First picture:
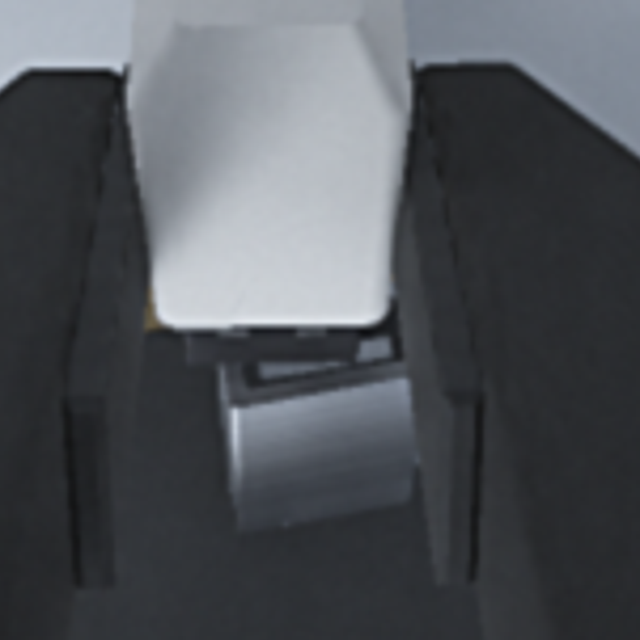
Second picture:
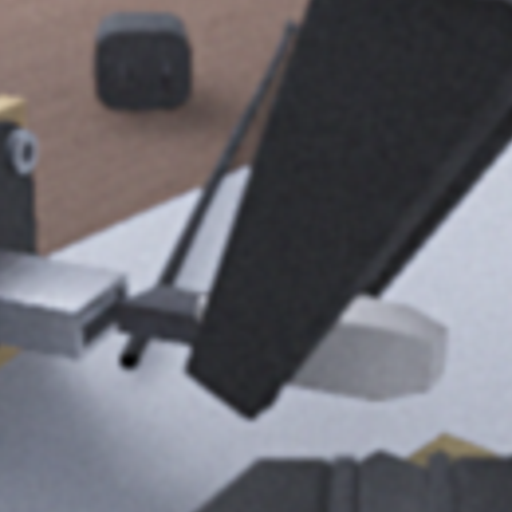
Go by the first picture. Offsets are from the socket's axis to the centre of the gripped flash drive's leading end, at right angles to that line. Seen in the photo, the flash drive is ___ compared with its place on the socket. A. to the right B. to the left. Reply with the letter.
B

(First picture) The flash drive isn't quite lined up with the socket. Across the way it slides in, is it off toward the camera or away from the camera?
toward

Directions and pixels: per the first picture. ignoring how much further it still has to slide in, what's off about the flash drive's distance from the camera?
it's too close

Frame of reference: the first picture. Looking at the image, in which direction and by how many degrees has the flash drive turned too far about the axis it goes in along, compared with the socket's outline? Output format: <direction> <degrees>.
clockwise 10
